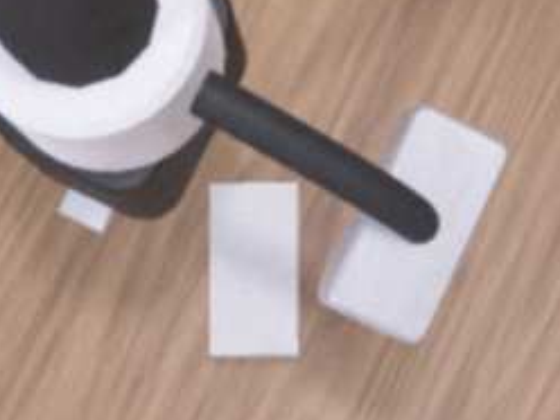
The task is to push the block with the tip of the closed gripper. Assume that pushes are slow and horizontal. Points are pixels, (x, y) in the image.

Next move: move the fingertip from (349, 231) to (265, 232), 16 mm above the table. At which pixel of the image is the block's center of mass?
(255, 271)

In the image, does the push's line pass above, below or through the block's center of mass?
Above it

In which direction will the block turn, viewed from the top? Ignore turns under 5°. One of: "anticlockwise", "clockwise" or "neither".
anticlockwise
